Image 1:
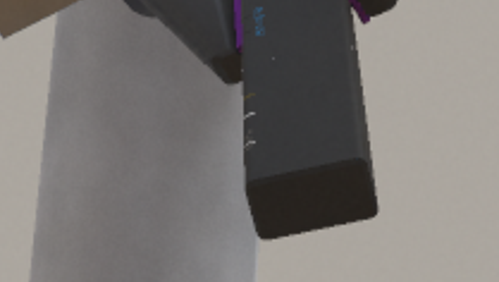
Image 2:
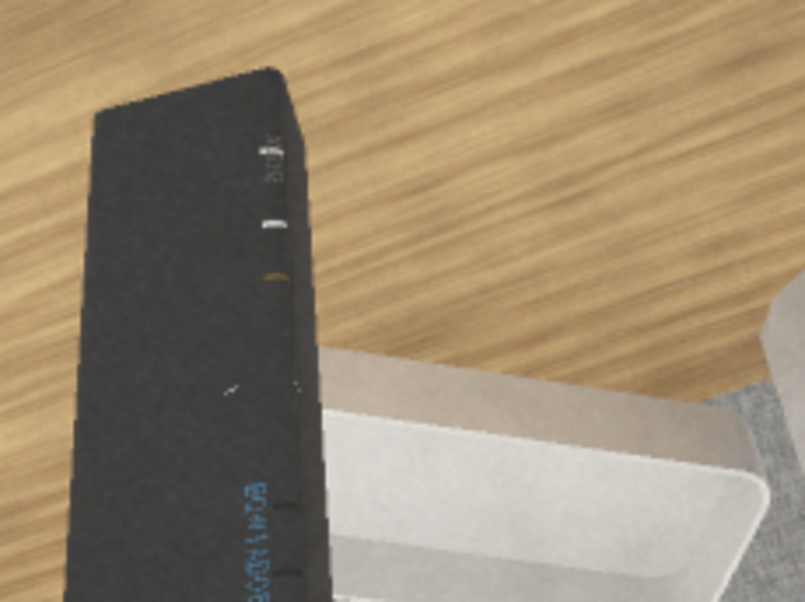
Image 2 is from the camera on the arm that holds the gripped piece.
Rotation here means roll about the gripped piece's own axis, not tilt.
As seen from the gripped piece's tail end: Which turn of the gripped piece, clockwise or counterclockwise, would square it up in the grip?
clockwise
